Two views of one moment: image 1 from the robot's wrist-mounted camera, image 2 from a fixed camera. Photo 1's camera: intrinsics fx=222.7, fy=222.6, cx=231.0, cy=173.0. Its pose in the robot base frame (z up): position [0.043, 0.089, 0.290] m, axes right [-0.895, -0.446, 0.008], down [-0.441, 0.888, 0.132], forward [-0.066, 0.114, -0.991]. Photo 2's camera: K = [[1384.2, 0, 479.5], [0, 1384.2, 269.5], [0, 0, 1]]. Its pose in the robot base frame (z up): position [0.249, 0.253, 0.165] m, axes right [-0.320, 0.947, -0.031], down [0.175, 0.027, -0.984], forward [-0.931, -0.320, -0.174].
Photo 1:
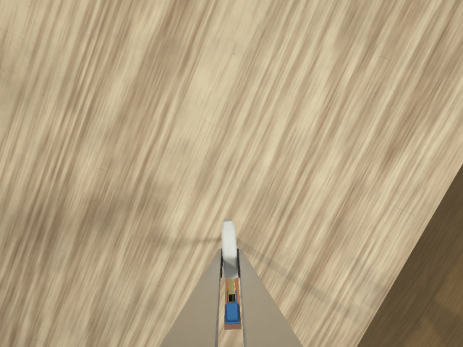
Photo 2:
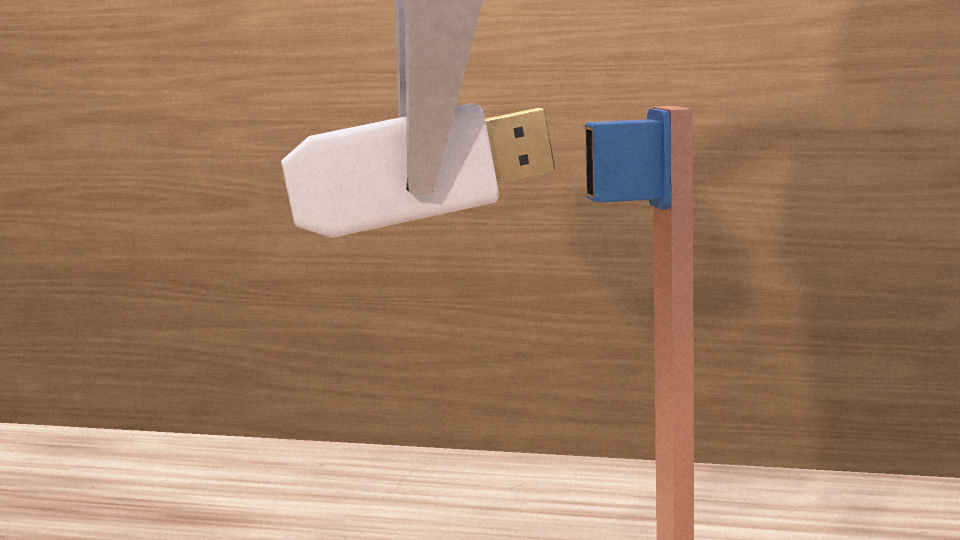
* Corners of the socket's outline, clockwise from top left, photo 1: (228, 290), (234, 290), (235, 301), (228, 302)
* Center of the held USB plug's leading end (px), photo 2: (547, 139)
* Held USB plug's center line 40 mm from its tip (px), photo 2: (341, 182)
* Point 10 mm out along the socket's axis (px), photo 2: (538, 164)
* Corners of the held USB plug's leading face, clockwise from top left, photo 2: (539, 107), (544, 108), (555, 171), (549, 168)

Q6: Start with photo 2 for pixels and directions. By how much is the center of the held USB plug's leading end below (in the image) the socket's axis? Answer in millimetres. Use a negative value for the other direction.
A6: -5

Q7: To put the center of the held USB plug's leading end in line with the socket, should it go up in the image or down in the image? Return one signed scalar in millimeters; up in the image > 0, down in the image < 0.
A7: -5
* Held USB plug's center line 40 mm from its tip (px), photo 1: (228, 233)
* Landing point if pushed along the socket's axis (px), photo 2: (588, 137)
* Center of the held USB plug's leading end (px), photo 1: (232, 290)

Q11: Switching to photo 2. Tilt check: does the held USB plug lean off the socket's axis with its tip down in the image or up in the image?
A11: Up
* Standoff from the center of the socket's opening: 8 mm
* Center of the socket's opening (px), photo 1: (231, 296)
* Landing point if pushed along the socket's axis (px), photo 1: (232, 300)
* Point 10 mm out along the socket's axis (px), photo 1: (231, 283)
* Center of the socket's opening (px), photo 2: (589, 162)
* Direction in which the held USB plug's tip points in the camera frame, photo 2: [0.96, -0.22, 0.16]
